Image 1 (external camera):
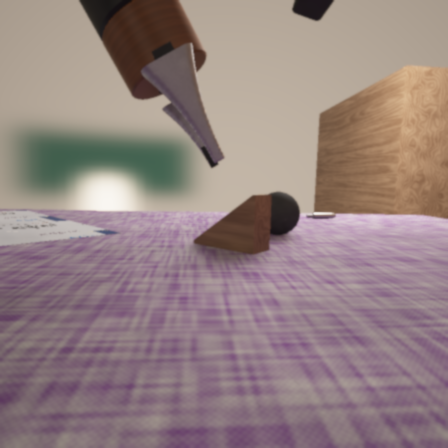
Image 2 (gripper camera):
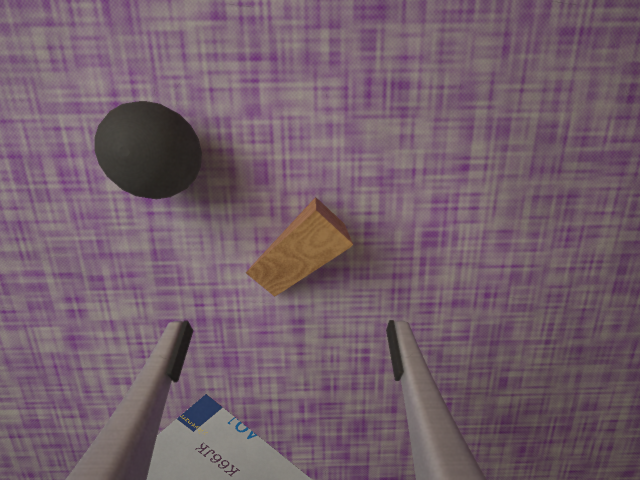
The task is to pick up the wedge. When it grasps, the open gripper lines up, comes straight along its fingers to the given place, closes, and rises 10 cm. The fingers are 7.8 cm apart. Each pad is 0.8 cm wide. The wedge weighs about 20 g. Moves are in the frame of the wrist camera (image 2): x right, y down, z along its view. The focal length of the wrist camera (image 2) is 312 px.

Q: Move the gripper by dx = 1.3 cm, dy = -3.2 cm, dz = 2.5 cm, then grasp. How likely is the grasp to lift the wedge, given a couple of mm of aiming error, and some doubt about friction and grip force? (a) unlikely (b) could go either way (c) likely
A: a

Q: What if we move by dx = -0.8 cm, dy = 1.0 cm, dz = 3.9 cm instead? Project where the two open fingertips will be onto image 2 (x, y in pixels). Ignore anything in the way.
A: (206, 324) and (356, 323)

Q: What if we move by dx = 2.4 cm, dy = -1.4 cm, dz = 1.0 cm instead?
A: (257, 285) and (438, 285)

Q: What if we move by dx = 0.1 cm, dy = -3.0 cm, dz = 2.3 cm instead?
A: (213, 247) and (379, 247)

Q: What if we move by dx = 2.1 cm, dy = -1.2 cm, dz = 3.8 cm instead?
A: (261, 281) and (411, 281)

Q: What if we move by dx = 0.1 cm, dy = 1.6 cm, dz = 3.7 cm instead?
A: (222, 336) and (373, 335)
